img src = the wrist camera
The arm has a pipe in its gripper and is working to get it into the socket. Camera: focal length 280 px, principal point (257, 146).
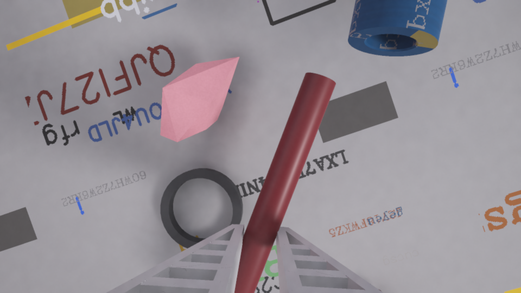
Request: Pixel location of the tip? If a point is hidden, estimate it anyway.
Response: (320, 78)

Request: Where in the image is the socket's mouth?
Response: (390, 43)

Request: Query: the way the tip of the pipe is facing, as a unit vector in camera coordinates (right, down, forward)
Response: [0.35, -0.93, -0.07]

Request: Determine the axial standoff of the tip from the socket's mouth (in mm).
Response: 6 mm

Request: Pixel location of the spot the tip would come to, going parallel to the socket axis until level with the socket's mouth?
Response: (323, 63)

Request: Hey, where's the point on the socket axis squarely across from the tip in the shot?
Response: (385, 65)

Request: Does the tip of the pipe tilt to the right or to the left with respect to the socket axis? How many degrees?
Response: right, 10 deg

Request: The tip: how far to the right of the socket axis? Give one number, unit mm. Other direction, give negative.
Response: -18

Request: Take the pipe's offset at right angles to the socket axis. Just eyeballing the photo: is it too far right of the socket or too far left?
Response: It's too far left.

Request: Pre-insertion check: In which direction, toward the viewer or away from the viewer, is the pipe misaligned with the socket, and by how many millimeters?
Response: Away from the viewer, 25 mm
